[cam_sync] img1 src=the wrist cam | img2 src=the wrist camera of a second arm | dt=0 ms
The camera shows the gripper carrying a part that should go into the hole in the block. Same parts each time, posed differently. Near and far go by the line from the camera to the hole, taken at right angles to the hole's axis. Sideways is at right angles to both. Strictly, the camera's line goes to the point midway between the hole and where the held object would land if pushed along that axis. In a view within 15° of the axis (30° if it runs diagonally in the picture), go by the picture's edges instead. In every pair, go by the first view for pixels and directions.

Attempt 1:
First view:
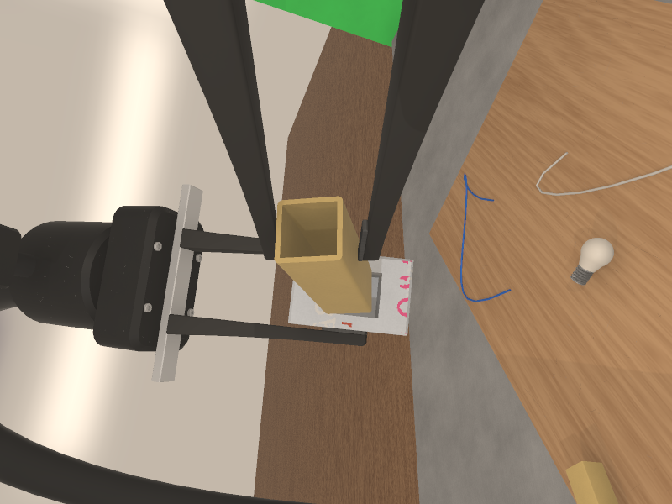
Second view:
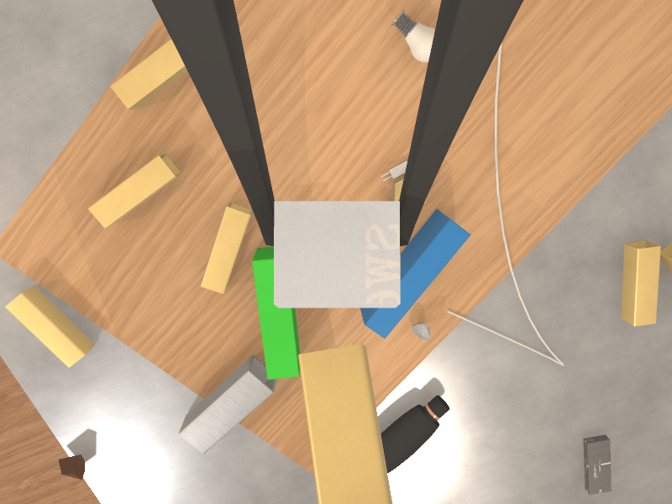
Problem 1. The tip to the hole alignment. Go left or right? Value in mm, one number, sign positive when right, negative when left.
4.7

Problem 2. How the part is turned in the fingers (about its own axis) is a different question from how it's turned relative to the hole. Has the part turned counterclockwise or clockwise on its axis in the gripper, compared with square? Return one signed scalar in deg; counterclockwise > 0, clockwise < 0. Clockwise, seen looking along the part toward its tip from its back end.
-1

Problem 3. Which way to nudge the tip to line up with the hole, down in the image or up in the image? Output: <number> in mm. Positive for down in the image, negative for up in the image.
0.2

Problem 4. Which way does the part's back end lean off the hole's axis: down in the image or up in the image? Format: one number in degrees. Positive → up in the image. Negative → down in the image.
10

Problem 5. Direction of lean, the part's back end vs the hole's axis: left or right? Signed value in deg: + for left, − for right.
11

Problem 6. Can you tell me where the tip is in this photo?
[348, 290]

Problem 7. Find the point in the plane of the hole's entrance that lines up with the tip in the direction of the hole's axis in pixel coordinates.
[347, 292]

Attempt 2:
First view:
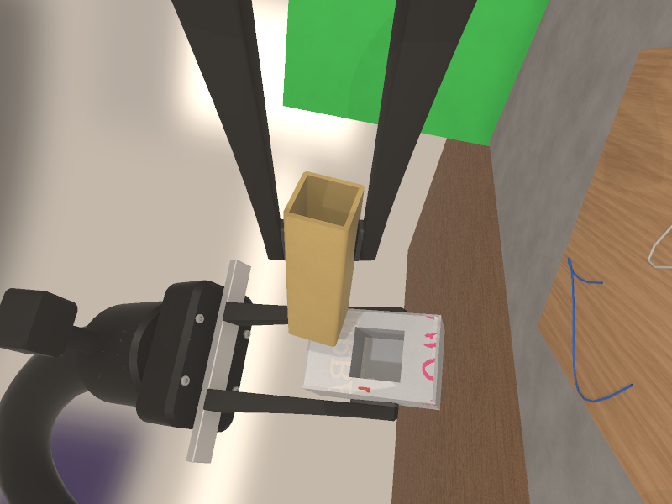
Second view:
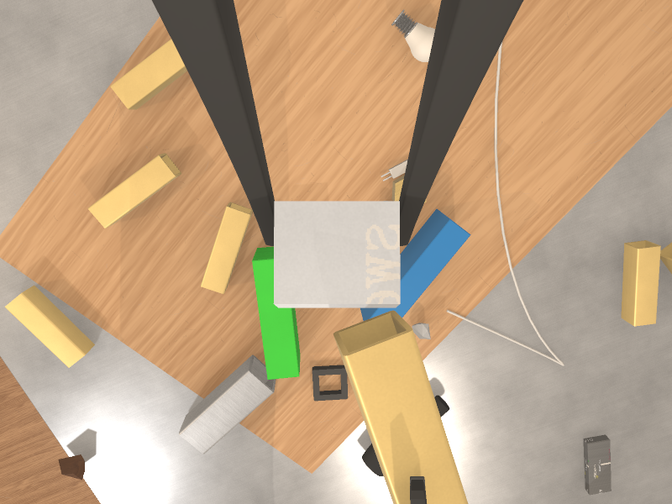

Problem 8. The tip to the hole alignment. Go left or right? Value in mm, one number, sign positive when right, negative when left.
22.4

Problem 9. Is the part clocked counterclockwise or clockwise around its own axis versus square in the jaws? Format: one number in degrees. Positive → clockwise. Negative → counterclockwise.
18

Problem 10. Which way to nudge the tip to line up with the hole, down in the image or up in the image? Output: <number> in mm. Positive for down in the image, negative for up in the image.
13.6

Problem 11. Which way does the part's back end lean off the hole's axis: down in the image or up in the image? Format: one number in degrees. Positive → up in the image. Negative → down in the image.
16

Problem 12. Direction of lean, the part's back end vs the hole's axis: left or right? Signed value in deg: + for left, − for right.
-17

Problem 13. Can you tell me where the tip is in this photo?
[318, 319]

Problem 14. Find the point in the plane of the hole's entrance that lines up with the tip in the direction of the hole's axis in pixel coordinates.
[323, 323]

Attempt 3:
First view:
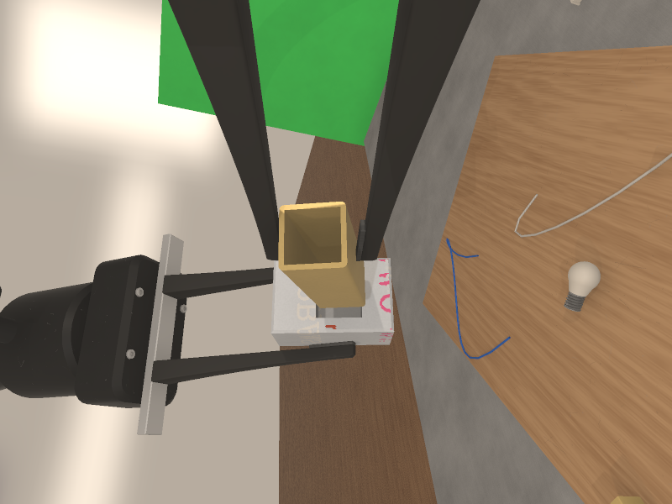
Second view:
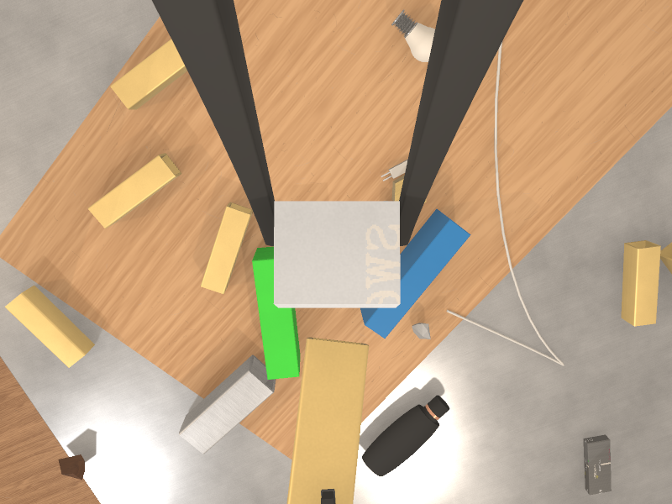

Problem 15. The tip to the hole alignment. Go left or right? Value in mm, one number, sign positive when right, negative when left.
-1.5

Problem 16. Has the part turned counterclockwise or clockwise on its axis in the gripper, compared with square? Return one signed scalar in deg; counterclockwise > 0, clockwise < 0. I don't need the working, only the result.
1

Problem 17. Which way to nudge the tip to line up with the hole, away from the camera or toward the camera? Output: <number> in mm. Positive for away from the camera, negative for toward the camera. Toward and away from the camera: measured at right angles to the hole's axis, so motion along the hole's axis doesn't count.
-0.9

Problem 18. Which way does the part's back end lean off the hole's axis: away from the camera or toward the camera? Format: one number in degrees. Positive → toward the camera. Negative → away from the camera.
6

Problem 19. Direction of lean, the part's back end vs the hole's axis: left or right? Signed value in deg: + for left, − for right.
6

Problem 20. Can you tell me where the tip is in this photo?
[341, 284]

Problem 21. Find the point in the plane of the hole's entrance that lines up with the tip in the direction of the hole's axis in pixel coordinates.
[341, 293]

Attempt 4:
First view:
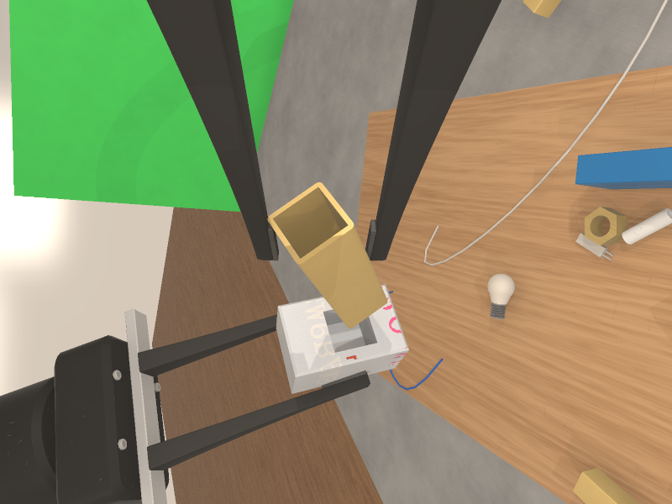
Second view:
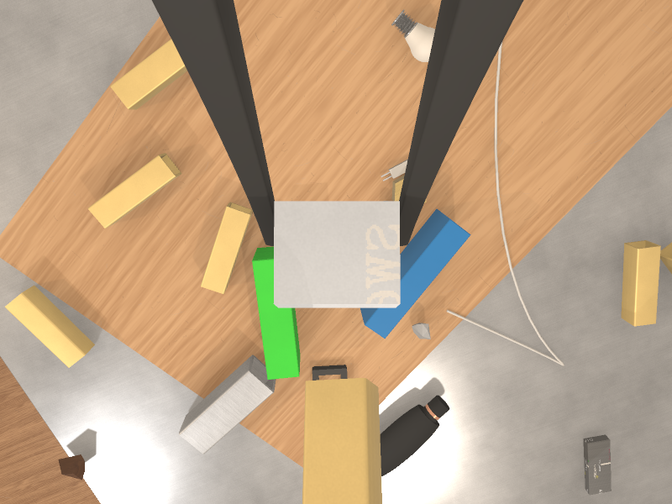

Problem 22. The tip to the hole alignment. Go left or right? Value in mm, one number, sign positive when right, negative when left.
2.4

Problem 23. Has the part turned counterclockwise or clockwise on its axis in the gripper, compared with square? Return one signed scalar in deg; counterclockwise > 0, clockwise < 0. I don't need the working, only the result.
32

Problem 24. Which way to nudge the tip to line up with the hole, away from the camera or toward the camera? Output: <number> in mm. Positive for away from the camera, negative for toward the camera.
-1.7

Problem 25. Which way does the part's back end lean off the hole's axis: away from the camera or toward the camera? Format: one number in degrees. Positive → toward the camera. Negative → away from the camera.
14

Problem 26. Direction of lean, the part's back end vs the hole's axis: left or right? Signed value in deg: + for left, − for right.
17

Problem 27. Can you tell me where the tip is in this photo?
[355, 297]

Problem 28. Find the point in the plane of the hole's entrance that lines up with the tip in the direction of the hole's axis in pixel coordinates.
[346, 321]

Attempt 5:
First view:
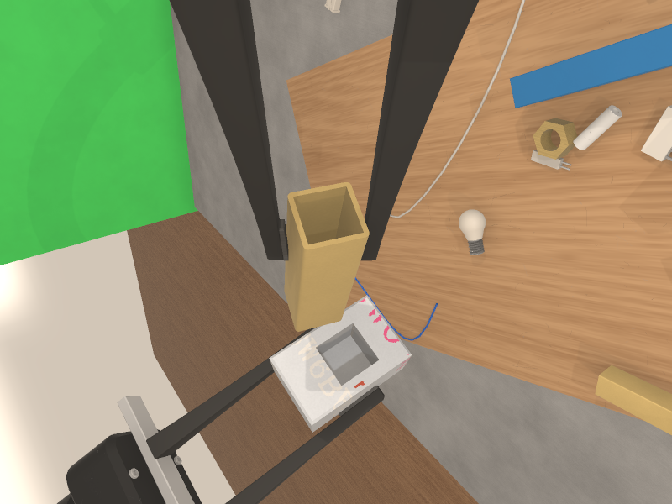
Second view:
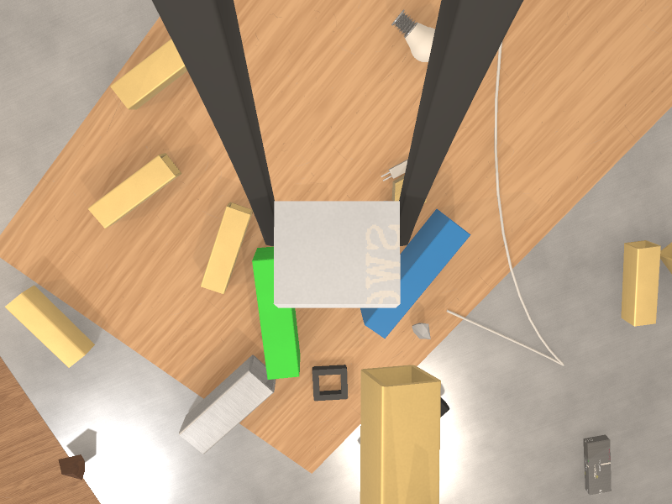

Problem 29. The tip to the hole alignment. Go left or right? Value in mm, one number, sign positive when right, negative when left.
16.3

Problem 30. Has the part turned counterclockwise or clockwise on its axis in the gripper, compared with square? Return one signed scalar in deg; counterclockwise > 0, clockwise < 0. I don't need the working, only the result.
17

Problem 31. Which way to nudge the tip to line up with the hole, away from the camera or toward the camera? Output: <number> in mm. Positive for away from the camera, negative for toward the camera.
-13.9

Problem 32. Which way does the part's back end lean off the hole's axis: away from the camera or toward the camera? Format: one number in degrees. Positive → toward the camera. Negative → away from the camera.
-3

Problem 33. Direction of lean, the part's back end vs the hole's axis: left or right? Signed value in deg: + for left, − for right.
-4

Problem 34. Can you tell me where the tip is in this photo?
[312, 304]

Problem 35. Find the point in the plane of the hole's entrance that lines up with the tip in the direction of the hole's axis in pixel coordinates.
[313, 321]
